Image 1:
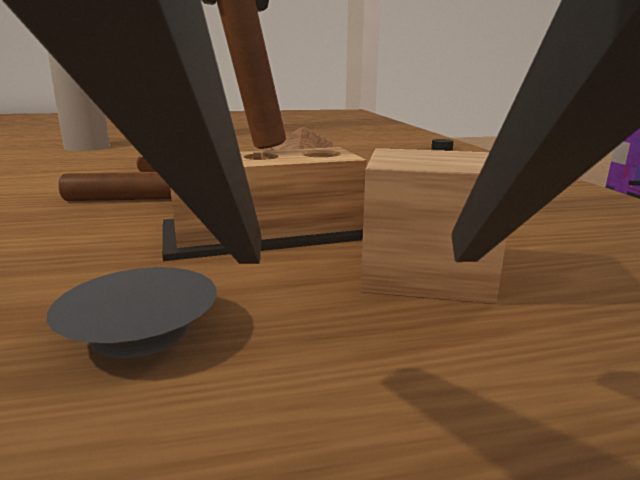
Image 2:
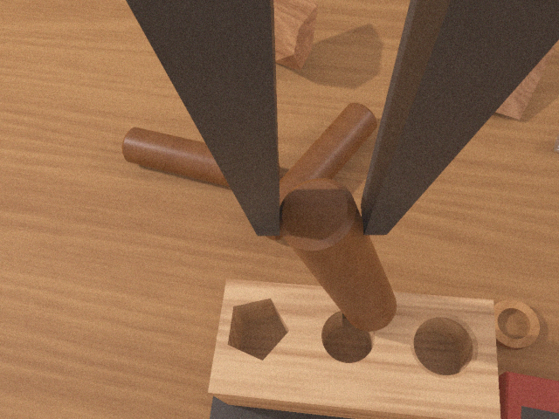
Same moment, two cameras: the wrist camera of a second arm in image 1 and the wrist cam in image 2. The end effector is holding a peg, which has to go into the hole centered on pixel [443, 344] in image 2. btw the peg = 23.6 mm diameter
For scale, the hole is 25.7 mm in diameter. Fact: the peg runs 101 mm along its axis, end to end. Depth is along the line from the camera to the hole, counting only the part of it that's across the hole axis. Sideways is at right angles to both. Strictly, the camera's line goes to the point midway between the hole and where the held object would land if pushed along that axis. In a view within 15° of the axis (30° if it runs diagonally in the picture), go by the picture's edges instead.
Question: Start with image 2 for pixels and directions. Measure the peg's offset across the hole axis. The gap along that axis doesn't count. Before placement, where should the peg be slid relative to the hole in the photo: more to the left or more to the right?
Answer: It should be slid more to the right.
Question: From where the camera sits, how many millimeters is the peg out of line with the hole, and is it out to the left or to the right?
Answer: 35 mm, to the left
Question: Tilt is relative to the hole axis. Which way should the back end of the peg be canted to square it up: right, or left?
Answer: It should be canted right.
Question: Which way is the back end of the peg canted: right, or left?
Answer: It's canted left.
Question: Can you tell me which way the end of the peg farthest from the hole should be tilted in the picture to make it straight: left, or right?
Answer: Right
